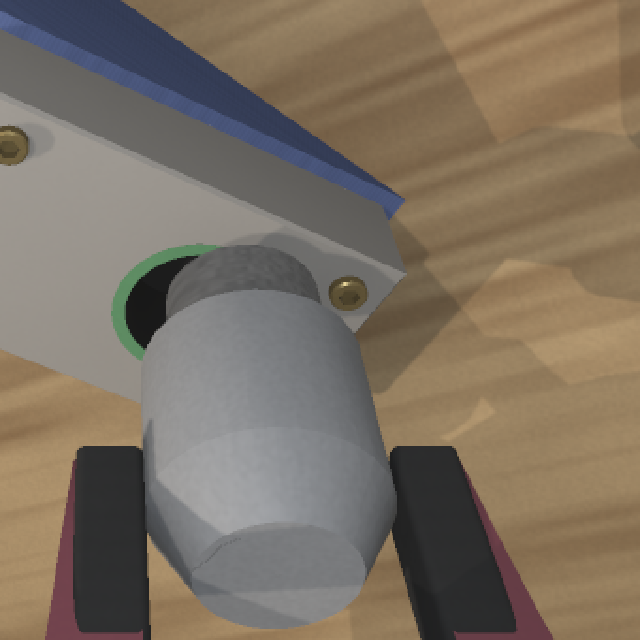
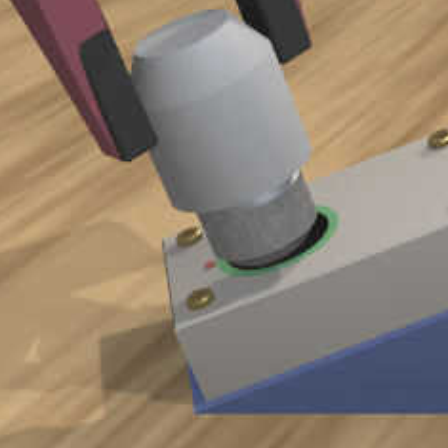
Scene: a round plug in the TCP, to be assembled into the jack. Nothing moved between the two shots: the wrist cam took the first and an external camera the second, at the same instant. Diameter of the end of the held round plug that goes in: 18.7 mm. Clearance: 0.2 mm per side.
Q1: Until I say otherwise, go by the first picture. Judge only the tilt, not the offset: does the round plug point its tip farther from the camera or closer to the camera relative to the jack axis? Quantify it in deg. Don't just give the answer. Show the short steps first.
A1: If it were straight, the round plug would be seen about 41° from end-on
It's seen about 43° from end-on
Its back end leans 43 - 41 = 2° farther from the camera, so its tip points closer to the camera
Answer: 2 degrees closer
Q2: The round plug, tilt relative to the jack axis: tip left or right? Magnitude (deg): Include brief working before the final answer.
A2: Tip at x=240, y=287
30 mm back along its center line: x=266, y=490
If it were straight, that would be at x=270, y=485
The difference has a component of 4.0 px left
At about 9.95 px/mm, that's 4.0 / 9.95 = 0.4 mm
Its back end leans asin(0.4 / 30) = 1° that way, so its tip points right
Answer: 1 degree right
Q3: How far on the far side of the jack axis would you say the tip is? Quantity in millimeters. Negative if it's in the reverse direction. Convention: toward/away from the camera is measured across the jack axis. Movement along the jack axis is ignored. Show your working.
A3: The first picture: tip at x=240, y=287, jack at x=197, y=312
The second picture: tip at x=270, y=245, jack at x=277, y=240
Let g be the gap along the axis, d the offset away from the first picture's camera, and s the offset to the right in the first picture
s ≈ 5.7 mm
In the first picture it looks -2.5 mm out along the axis: 0.67 g + 0.74 d - 0.02 s = -2.5
In the second picture it looks -0.4 mm out along the axis: 0.91 g + 0.35 d - 0.23 s = -0.4
Solving: g = 3.4 mm, d = -6.3 mm
Answer: -6.3
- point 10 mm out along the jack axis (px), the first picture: x=203, y=367
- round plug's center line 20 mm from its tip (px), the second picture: x=227, y=141
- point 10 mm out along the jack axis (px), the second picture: x=256, y=190
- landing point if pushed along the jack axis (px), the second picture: x=277, y=262
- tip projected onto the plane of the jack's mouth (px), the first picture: x=237, y=269
